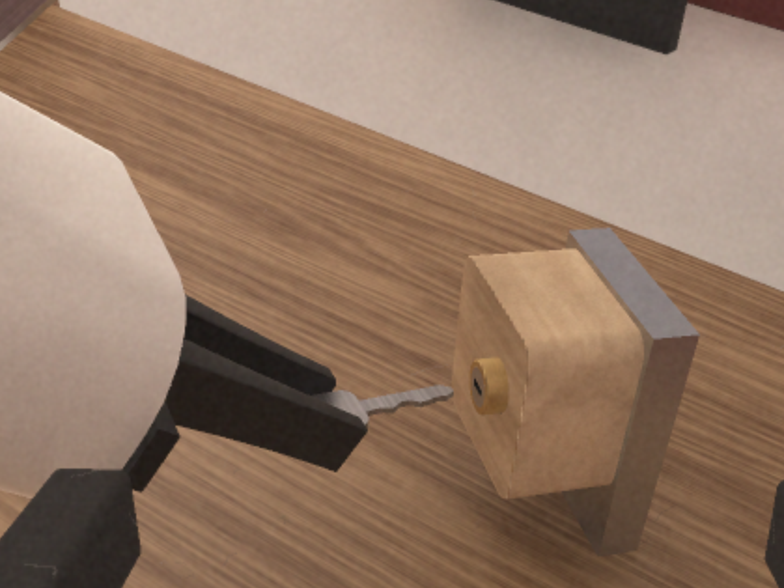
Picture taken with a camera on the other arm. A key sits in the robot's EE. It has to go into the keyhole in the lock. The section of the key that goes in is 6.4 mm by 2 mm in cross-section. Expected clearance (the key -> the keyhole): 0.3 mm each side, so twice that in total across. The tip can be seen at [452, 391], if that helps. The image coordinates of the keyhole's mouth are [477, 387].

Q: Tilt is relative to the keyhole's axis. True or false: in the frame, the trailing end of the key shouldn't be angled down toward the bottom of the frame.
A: True

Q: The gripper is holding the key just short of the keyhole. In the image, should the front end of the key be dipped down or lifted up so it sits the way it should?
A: down

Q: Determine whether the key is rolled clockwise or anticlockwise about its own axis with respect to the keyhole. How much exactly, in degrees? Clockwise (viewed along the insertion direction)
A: Hard to tell from this view: somewhere between 31° clockwise and 11° anticlockwise. A closer look or another angle would help.

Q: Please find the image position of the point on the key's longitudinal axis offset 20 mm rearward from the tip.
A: [391, 403]

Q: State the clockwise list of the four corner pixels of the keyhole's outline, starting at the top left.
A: [474, 377], [481, 390], [480, 397], [473, 384]

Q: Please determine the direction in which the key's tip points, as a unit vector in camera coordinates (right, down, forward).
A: [0.90, -0.22, 0.38]

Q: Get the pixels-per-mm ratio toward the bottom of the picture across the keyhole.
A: 3.3

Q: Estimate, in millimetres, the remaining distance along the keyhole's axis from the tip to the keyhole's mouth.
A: 8 mm

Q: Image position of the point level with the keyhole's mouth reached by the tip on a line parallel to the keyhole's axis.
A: [477, 389]

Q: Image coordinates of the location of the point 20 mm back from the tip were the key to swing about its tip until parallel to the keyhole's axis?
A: [388, 398]
